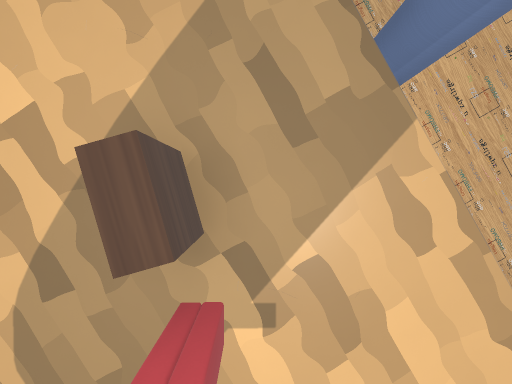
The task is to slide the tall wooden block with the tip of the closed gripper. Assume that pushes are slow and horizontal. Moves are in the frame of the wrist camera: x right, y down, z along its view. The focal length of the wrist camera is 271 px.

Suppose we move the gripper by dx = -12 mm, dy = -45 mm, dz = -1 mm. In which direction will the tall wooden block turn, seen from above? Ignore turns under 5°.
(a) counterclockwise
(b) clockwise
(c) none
a

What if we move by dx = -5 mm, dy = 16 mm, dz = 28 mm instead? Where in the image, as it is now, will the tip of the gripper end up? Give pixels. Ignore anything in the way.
[203, 327]

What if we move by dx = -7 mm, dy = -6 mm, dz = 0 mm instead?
[188, 311]

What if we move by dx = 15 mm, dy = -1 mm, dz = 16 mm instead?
[237, 306]

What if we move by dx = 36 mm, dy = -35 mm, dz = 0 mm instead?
[278, 249]

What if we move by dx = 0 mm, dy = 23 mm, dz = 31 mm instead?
[212, 337]
